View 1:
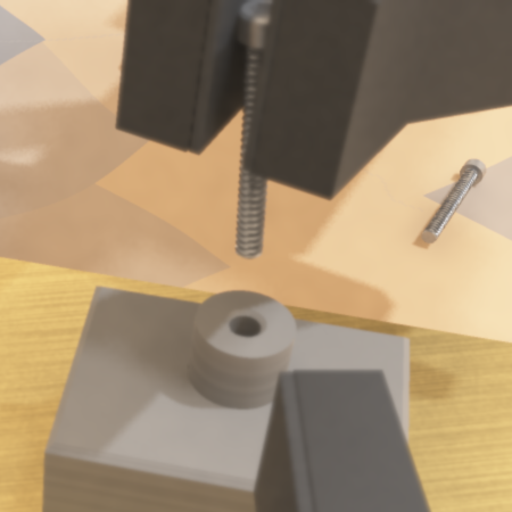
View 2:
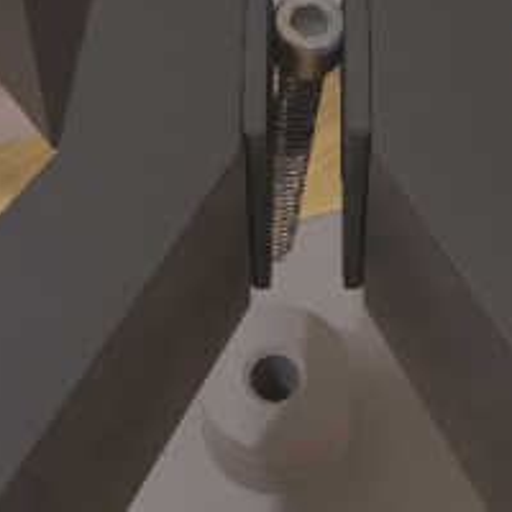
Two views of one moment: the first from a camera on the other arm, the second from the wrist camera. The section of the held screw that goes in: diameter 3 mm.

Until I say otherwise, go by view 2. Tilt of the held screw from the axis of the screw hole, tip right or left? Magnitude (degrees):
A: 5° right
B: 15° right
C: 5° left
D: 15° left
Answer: C
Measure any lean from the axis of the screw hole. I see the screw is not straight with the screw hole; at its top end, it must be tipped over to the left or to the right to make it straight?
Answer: It must be tipped to the left.
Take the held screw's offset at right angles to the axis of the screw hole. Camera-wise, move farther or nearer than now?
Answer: Nearer
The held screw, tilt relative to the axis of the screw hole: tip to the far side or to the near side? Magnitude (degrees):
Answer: 0°
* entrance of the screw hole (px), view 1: [245, 322]
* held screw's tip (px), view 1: [248, 251]
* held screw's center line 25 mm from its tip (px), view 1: [262, 34]
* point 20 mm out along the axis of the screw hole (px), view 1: [271, 180]
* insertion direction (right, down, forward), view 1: [-0.04, 0.74, 0.67]
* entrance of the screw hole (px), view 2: [275, 374]
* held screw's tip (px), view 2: [273, 245]
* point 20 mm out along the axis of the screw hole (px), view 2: [271, 243]
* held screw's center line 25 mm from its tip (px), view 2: [305, 45]
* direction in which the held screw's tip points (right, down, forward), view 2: [-0.09, 0.66, 0.74]
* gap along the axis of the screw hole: 13.0 mm
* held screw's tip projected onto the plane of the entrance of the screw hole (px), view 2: [275, 328]
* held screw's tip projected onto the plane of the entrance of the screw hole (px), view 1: [233, 341]
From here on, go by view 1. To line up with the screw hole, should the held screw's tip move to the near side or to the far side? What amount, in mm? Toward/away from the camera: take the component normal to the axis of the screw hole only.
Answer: far side, 3.6 mm
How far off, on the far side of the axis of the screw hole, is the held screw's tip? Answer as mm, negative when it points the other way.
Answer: -3.6
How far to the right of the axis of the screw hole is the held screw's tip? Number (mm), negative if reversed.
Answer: -1.0
